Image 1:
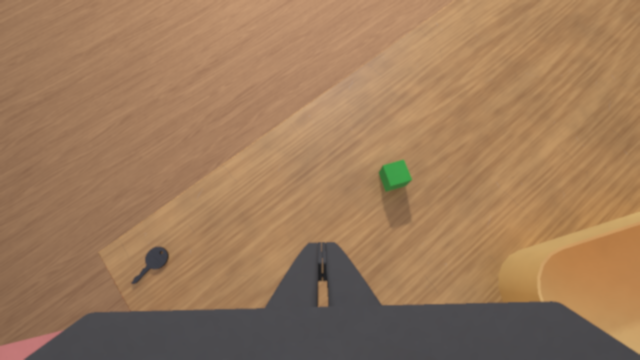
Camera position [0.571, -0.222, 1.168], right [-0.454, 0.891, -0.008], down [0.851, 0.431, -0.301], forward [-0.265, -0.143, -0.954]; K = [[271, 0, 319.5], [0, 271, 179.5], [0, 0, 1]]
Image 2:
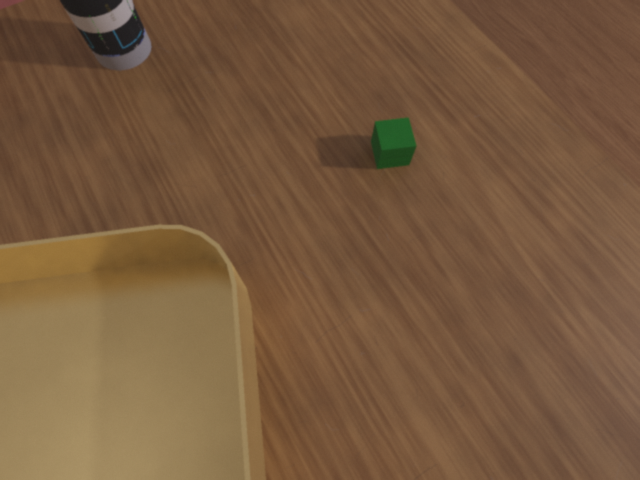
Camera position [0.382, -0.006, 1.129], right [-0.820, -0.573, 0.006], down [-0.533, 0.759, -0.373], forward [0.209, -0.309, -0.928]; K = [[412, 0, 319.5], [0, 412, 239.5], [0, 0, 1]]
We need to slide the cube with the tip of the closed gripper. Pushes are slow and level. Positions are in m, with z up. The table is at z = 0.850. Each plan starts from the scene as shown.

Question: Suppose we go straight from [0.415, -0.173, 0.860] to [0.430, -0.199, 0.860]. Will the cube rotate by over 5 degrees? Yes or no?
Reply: Yes

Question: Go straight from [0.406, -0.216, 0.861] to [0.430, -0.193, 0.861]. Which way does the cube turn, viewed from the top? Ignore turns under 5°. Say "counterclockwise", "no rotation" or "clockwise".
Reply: clockwise

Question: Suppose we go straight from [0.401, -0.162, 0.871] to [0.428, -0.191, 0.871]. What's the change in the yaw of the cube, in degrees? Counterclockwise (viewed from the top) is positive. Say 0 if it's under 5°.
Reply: 25
